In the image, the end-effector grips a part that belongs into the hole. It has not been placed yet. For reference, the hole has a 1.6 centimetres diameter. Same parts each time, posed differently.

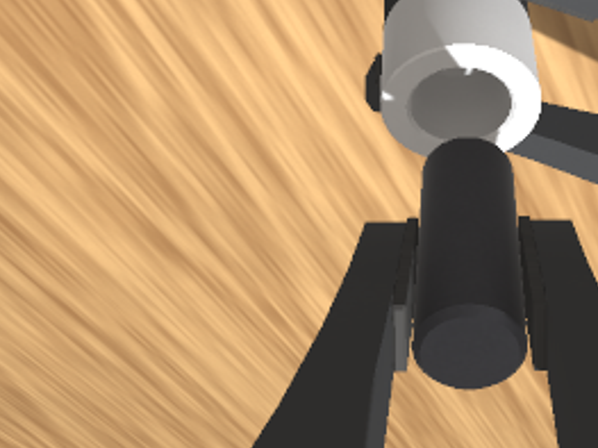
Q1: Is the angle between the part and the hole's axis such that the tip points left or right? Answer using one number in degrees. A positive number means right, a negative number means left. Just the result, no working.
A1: 1.5
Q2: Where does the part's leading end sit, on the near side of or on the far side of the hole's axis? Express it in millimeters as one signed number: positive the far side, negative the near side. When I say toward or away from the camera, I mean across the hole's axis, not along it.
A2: 4.4
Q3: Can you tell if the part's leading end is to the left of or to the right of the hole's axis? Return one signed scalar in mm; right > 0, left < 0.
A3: 0.5
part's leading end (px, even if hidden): (467,171)
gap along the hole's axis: 9.3 mm

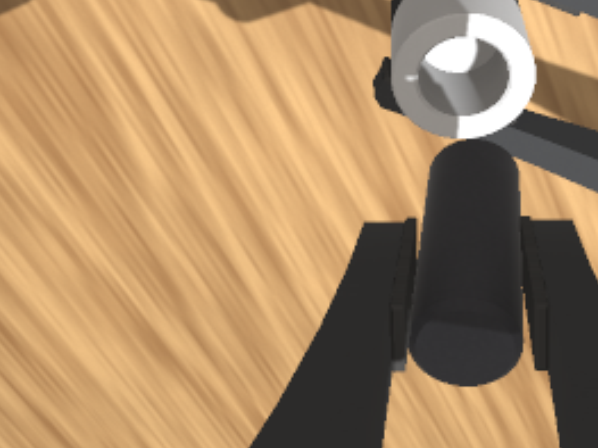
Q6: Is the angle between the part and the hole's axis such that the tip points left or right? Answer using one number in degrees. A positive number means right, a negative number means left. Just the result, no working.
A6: 5.8
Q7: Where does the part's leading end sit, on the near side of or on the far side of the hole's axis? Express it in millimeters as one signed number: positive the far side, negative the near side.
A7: 2.2
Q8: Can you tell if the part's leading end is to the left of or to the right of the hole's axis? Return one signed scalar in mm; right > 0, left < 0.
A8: -0.3
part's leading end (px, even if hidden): (474,173)
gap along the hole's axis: 24.9 mm

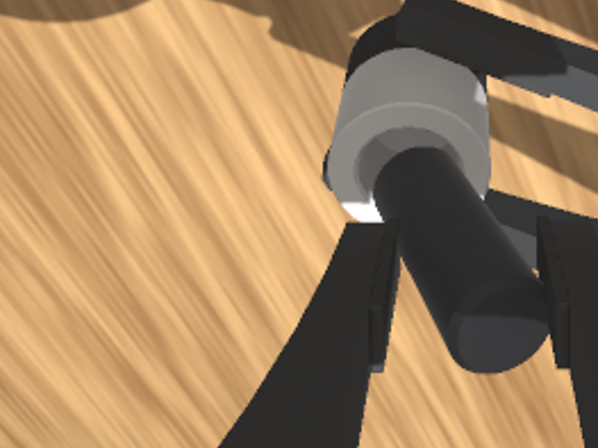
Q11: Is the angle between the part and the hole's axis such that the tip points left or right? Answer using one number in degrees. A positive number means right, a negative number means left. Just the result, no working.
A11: -18.6
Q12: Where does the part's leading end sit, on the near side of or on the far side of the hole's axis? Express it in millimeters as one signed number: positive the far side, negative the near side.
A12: -0.1
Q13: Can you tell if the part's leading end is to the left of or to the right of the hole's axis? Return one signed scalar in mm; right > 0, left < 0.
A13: 1.1
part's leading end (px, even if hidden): (415,184)
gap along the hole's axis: 2.8 mm

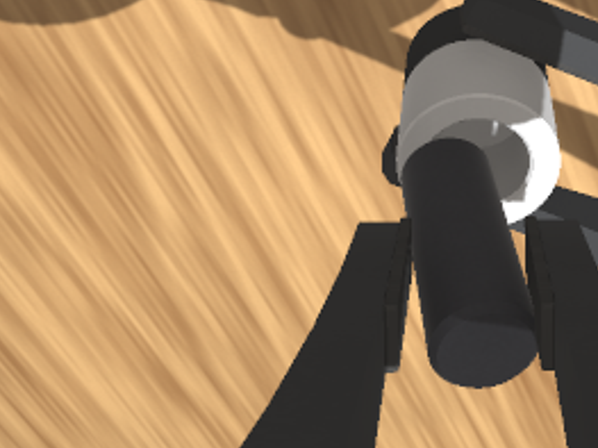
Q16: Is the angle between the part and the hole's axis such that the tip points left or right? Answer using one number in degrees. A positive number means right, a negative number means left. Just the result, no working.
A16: -8.4
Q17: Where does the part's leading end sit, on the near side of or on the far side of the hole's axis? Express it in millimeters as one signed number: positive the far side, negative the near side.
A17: -0.1
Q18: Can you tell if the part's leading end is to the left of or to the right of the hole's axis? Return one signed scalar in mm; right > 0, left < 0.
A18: -5.1
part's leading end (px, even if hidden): (445,172)
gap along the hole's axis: 1.8 mm

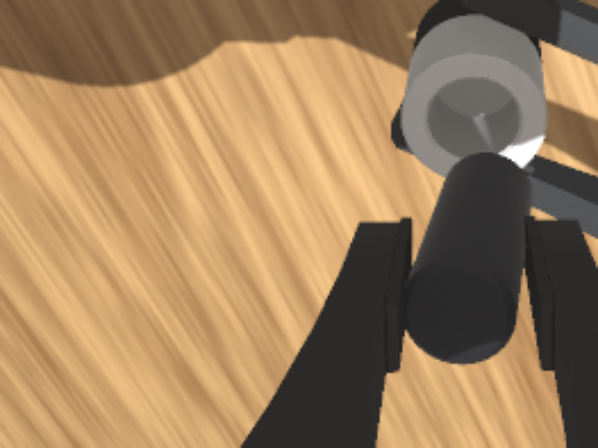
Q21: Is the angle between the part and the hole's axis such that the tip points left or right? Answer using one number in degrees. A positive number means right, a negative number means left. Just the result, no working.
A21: 5.5
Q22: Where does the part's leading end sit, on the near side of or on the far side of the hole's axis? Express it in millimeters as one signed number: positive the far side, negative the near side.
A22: 1.2
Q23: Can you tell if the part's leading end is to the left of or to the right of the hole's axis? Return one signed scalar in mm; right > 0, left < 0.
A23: 2.7
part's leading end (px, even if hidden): (488,192)
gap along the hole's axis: 20.0 mm

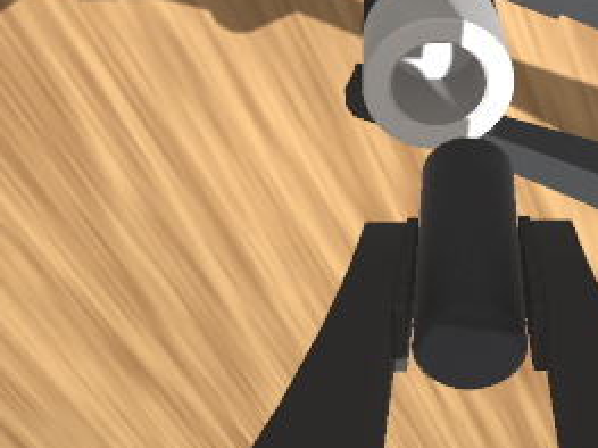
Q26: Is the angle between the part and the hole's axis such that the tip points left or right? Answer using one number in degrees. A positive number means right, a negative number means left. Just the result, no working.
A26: 4.9
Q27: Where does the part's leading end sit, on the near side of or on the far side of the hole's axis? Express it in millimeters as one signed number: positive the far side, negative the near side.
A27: 4.6
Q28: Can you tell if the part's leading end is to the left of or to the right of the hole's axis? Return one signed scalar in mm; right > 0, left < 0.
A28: 2.6
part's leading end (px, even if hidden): (467,171)
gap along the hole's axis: 18.2 mm

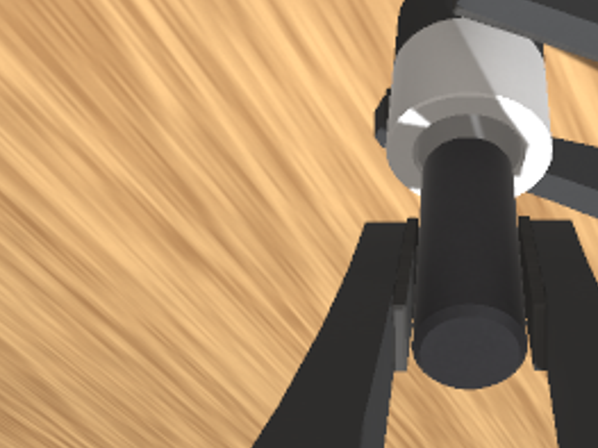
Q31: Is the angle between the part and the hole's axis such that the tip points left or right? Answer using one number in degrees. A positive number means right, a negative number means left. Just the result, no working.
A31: -0.6
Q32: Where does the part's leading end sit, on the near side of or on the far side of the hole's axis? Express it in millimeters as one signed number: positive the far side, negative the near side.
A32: 1.9
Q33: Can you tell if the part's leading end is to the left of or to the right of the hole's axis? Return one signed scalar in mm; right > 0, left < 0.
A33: -0.2
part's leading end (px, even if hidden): (467,171)
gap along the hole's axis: 1.7 mm

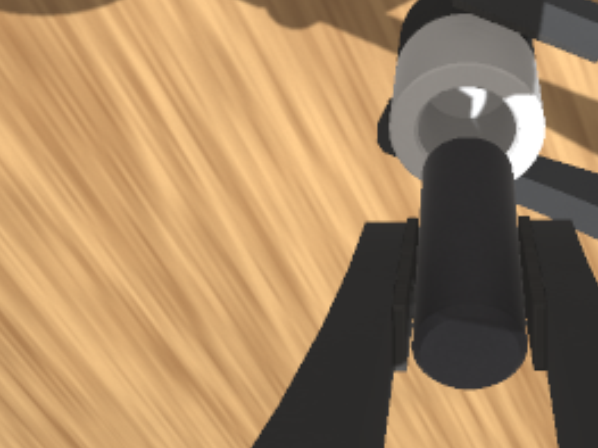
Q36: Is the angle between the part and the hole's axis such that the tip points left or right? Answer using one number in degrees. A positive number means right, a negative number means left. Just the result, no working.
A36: 0.0
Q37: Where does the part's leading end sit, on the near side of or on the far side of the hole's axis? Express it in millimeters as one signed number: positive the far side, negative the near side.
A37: 0.0
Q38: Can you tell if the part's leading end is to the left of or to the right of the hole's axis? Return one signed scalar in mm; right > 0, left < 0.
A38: 0.0
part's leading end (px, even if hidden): (467,171)
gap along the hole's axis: 10.8 mm
